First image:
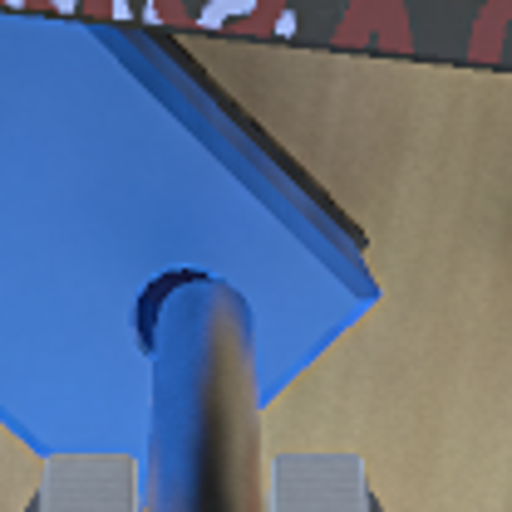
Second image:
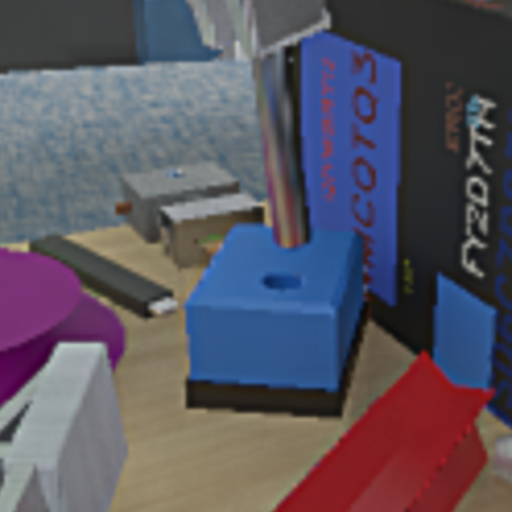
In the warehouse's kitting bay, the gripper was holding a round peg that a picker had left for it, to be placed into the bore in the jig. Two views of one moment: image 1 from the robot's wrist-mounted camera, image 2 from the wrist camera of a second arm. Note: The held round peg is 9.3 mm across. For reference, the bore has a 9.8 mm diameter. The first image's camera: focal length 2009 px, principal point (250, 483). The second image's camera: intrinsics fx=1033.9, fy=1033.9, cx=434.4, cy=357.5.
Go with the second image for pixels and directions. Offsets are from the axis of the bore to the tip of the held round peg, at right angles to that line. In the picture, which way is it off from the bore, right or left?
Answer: right
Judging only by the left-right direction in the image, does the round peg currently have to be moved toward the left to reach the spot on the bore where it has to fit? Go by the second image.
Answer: Yes
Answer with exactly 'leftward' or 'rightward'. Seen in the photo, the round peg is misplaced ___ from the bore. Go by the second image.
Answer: rightward
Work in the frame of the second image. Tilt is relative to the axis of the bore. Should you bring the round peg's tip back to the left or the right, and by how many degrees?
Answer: The left, 5.1°
